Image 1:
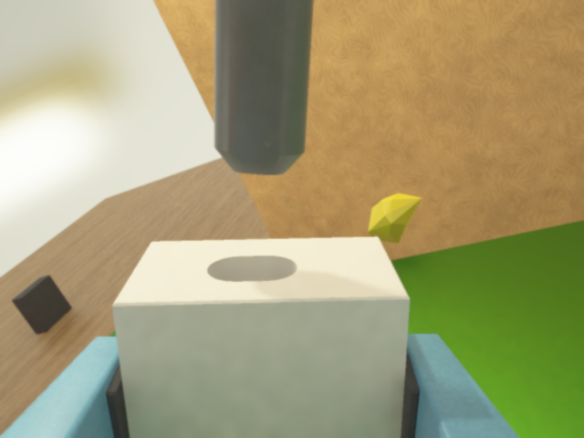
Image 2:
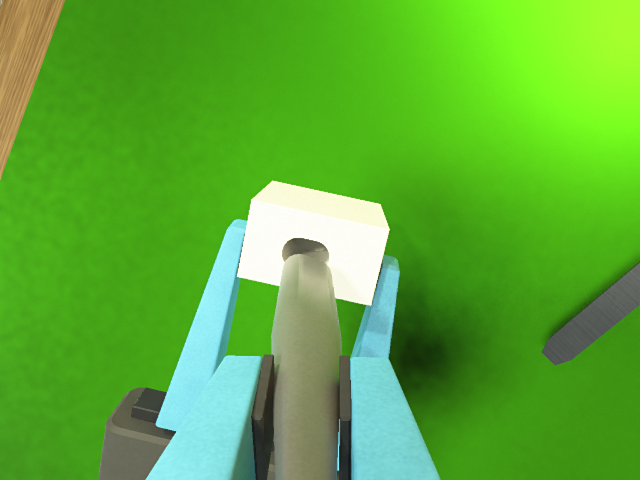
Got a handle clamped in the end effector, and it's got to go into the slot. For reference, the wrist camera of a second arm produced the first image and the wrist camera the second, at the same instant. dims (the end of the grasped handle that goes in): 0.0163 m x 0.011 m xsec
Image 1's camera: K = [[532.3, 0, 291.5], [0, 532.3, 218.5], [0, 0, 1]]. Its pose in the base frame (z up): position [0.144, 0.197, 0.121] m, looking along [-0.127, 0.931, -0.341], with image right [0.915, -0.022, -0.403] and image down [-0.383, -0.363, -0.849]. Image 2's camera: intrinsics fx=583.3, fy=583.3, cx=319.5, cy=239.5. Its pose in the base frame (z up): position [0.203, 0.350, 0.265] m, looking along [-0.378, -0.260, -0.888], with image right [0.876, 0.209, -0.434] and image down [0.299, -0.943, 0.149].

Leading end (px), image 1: (258, 170)
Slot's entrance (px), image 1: (252, 267)
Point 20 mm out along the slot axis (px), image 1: (248, 166)
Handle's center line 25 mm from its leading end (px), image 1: (263, 23)
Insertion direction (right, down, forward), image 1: [0.01, 0.95, 0.32]
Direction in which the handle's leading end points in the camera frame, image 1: [-0.05, 0.95, 0.30]
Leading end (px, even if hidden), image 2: (307, 270)
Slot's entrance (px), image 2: (305, 255)
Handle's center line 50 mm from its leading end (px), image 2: (306, 323)
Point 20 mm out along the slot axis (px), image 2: (301, 269)
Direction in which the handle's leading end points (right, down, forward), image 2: [-0.02, -0.21, 0.98]
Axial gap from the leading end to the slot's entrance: 19 mm
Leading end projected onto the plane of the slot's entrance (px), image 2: (310, 256)
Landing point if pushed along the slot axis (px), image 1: (262, 267)

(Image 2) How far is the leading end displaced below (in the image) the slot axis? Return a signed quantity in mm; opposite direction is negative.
0

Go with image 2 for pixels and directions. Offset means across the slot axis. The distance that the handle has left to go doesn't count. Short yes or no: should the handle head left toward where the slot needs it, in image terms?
Yes

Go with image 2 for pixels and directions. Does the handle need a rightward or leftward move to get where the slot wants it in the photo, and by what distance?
Leftward, 2 mm

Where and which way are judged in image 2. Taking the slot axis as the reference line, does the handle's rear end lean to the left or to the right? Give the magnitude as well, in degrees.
Right, 4 degrees

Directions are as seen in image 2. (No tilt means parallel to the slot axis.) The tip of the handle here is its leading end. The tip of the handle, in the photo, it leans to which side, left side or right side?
left

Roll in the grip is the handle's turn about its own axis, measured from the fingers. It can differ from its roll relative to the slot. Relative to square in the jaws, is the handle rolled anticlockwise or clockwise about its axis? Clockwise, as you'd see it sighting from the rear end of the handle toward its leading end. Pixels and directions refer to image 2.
Clockwise

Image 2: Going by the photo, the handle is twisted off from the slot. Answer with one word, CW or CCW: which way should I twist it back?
CCW

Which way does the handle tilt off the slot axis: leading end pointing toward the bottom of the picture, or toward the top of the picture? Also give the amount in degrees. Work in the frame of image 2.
0 degrees

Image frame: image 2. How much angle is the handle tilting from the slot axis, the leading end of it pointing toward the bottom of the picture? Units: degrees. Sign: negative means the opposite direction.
0

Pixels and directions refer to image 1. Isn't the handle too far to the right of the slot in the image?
Yes

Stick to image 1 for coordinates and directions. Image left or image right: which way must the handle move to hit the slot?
Image left

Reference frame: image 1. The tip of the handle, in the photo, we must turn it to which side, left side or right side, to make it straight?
right

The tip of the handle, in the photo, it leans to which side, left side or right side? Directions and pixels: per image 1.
left
